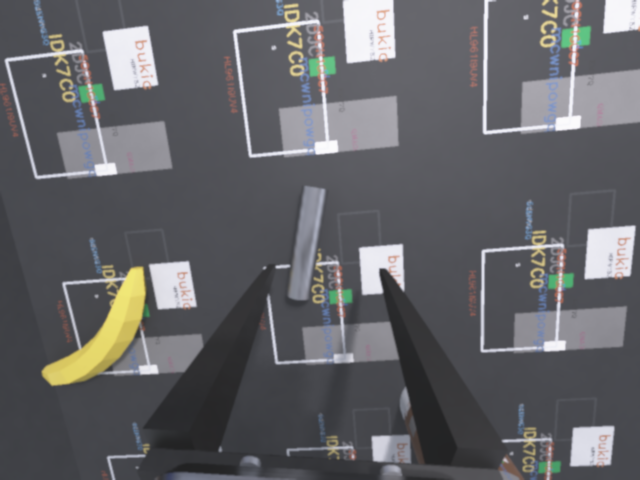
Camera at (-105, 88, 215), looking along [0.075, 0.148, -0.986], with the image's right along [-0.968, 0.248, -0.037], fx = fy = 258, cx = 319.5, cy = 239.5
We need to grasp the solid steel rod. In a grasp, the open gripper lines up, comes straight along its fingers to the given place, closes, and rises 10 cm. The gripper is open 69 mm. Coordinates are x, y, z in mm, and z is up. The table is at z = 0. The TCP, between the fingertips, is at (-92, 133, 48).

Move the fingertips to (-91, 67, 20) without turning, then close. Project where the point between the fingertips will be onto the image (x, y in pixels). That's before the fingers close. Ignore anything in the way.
(304, 174)

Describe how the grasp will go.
The fingers miss it, and close on air.
